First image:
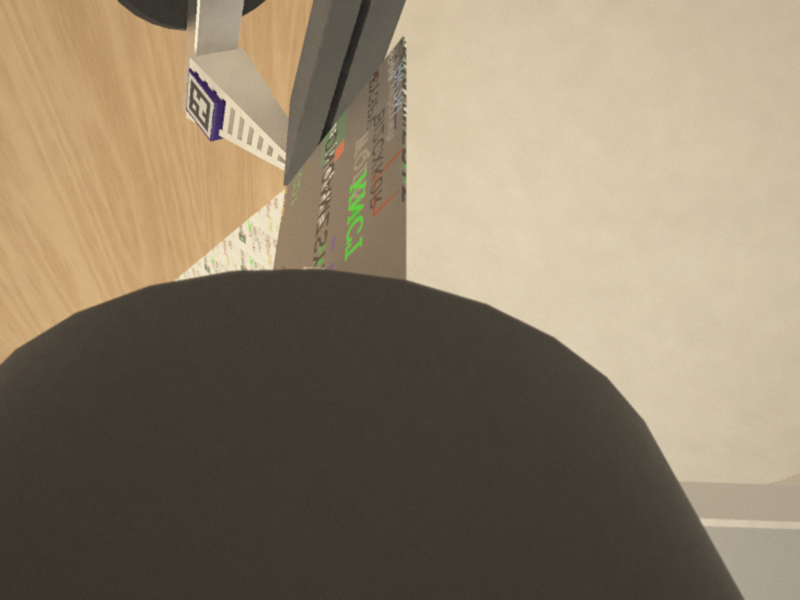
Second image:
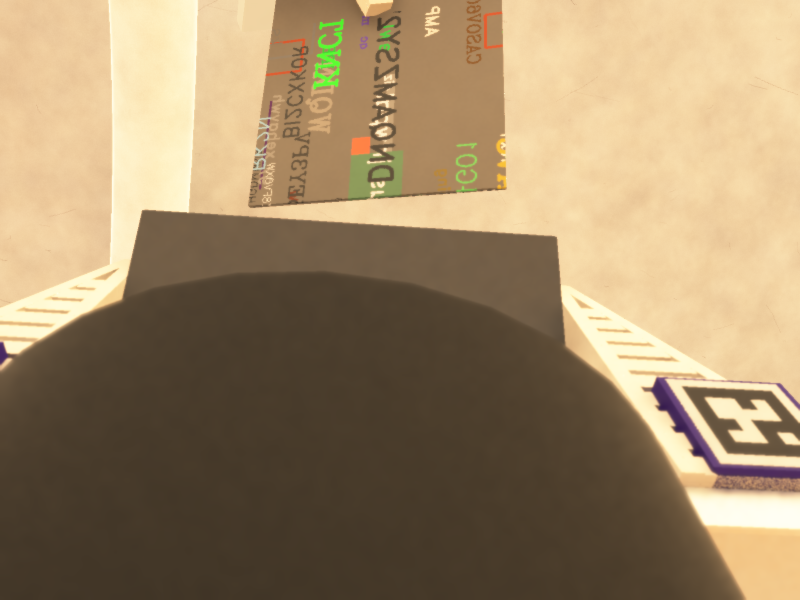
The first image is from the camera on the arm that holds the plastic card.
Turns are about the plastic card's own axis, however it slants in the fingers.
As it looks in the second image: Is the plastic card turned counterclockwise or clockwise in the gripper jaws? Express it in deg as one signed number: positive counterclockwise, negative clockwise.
30

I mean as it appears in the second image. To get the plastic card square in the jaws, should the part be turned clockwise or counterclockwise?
Clockwise

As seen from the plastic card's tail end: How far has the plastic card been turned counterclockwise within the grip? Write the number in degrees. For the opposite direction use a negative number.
-30
